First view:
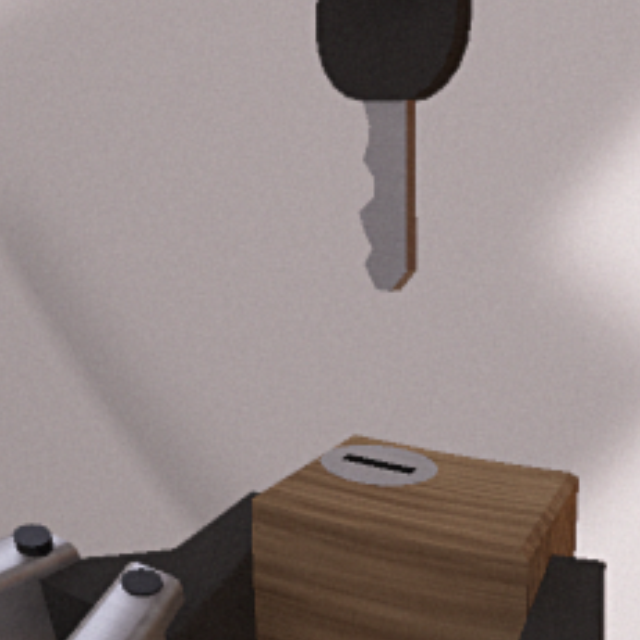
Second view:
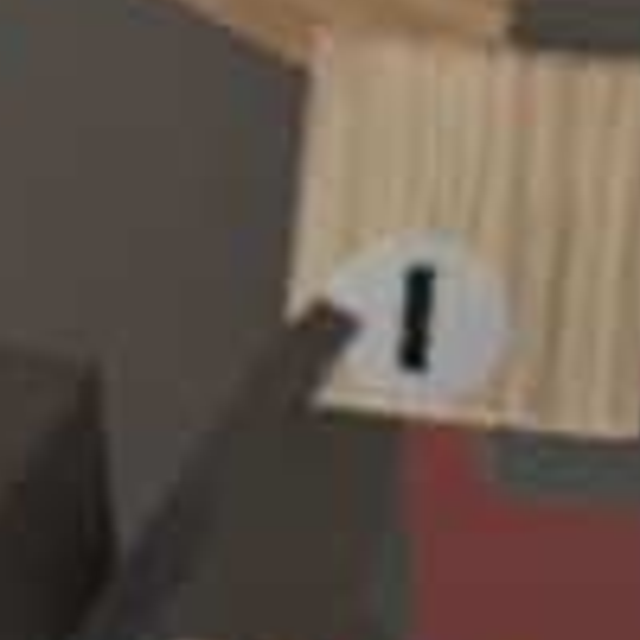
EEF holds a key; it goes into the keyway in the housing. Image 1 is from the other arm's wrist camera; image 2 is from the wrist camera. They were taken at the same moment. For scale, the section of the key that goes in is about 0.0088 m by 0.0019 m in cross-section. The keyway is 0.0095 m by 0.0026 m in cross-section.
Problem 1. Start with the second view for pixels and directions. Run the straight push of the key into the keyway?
No. Swing the key's rear end 5° up in the image, pivoting on its tip. Twist it 25° counterclockwise, as seen from its rear end. Shift the key 2.9 mm right and 0.5 mm up in the image. Then guide it straight in.
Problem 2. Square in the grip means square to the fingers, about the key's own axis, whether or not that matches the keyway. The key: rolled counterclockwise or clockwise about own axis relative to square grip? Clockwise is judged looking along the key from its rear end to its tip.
clockwise
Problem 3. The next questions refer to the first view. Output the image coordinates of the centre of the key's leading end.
(388, 290)
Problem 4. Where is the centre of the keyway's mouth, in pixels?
(379, 464)
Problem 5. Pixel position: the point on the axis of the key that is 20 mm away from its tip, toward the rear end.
(386, 133)
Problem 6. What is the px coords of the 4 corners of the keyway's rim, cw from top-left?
(340, 459), (348, 454), (417, 468), (410, 474)
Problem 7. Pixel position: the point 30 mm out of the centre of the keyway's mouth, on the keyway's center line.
(388, 236)
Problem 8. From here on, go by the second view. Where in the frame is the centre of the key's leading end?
(331, 361)
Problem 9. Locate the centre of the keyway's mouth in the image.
(416, 318)
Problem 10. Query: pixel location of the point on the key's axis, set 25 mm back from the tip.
(256, 449)
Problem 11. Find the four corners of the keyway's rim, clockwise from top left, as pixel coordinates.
(406, 261), (438, 265), (427, 375), (395, 371)
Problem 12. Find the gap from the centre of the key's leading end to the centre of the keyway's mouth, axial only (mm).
22.8
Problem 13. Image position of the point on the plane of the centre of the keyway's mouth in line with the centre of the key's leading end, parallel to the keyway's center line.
(380, 322)
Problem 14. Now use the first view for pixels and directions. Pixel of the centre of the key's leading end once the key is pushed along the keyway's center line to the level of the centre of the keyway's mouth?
(381, 457)
